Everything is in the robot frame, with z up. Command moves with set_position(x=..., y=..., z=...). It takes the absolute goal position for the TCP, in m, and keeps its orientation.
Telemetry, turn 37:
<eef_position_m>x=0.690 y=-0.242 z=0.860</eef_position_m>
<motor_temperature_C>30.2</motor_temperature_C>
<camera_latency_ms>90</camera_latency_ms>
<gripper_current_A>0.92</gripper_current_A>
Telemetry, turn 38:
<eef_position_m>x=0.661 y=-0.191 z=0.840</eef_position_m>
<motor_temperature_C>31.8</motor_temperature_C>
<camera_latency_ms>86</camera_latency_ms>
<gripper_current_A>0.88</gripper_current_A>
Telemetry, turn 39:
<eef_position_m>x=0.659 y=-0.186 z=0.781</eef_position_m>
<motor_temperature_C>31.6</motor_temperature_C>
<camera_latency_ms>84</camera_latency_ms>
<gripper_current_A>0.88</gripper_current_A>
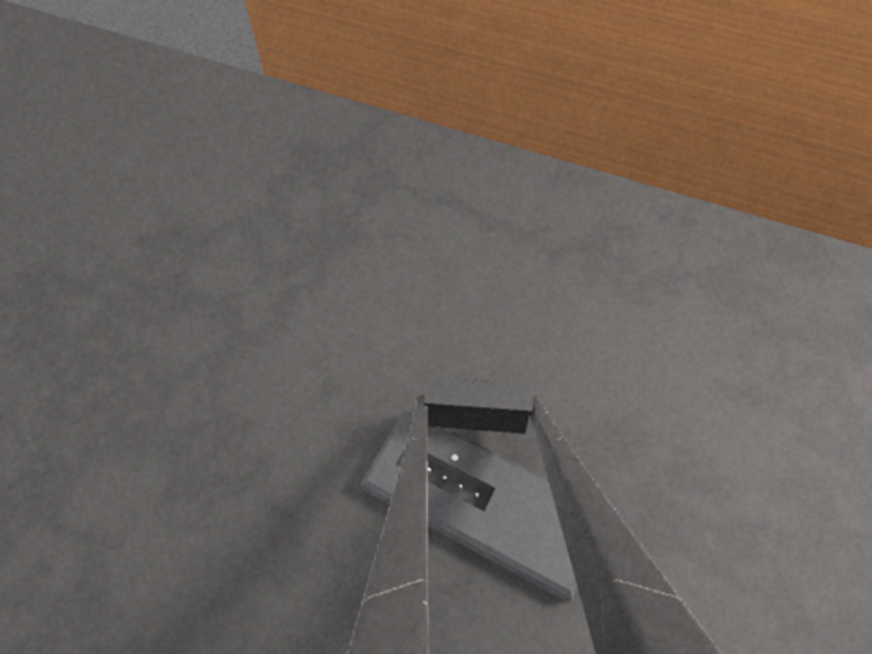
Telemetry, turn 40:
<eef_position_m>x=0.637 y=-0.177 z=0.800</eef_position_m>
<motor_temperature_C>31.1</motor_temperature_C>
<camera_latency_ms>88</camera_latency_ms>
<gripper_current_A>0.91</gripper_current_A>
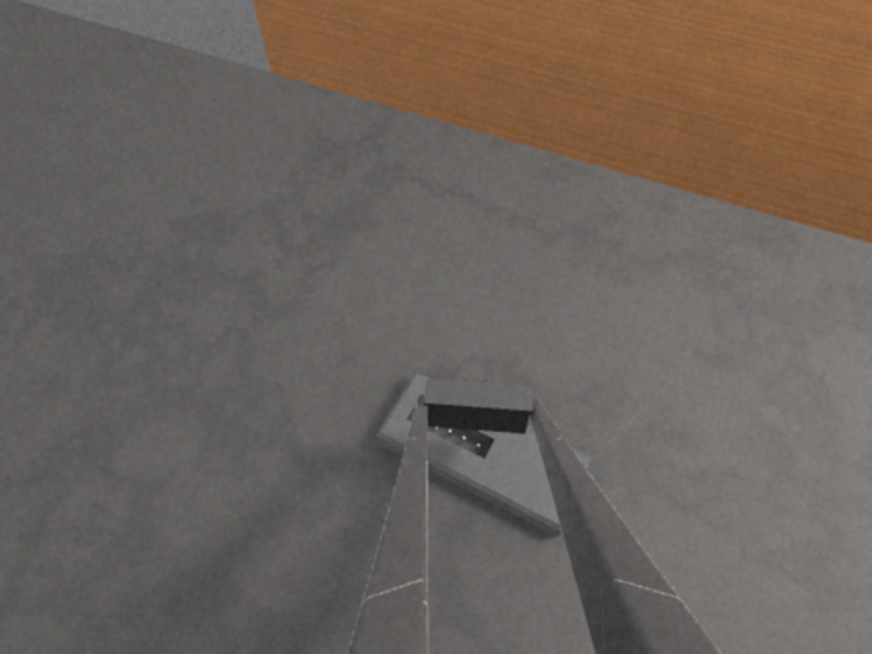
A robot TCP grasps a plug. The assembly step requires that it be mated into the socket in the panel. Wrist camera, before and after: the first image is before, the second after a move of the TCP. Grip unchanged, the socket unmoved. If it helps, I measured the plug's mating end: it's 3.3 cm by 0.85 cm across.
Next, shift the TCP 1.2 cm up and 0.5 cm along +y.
set_position(x=0.637, y=-0.172, z=0.812)
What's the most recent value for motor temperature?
31.1 C
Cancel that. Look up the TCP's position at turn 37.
x=0.690 y=-0.242 z=0.860
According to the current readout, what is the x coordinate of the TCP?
0.637 m
